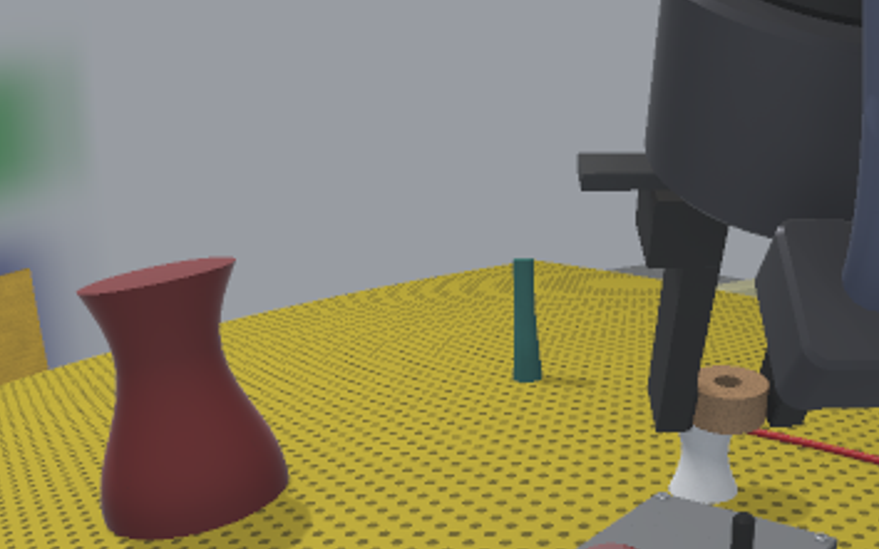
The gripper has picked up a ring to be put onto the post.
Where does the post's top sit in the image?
(744, 514)
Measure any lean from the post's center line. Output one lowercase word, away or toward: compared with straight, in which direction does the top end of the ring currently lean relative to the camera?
toward
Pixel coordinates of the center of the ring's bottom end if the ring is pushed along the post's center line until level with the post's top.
(722, 493)
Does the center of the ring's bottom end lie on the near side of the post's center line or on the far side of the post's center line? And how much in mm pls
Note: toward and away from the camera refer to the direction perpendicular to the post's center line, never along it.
18 mm to the far side
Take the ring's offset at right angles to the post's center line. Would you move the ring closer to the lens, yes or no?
Yes
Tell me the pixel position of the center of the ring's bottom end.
(725, 416)
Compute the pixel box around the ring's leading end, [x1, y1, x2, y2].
[686, 399, 765, 435]
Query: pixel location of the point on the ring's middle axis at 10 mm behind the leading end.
(727, 392)
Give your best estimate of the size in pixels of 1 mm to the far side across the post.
1.2
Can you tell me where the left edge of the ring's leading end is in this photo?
(685, 413)
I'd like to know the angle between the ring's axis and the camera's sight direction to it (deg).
64
